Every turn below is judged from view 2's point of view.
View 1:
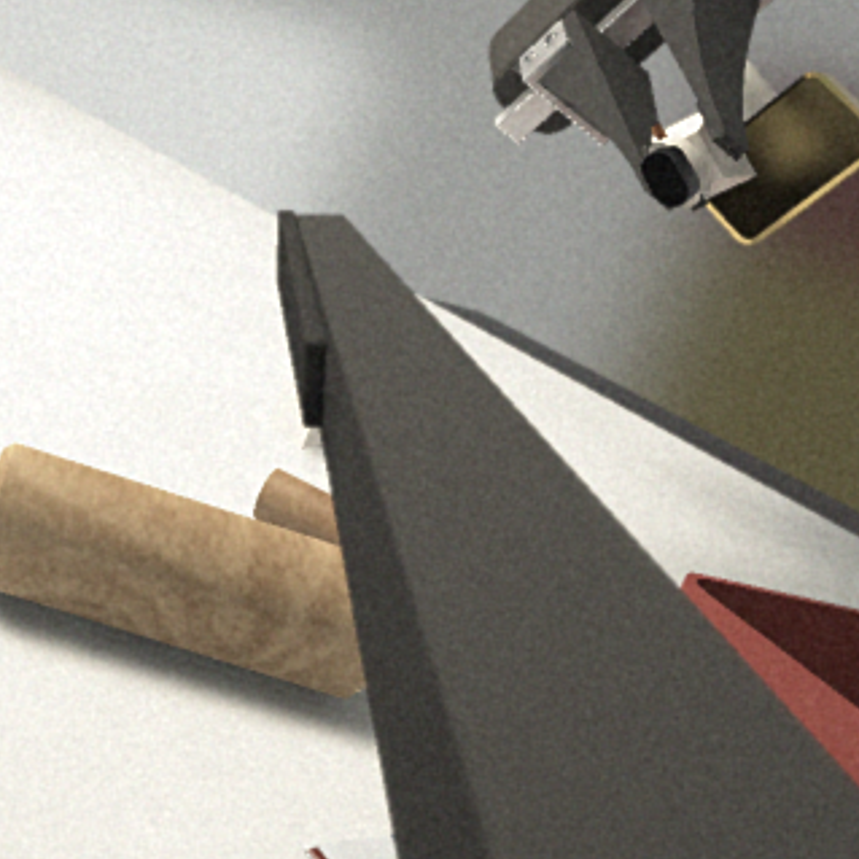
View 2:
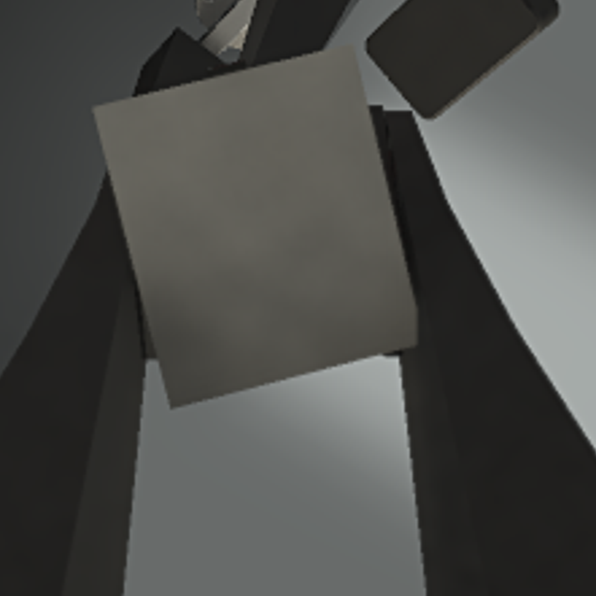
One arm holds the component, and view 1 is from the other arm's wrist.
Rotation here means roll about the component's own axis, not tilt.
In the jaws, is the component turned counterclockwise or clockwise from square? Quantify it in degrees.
13° counterclockwise

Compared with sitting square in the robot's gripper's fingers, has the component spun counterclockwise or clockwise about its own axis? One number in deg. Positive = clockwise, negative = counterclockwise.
-13
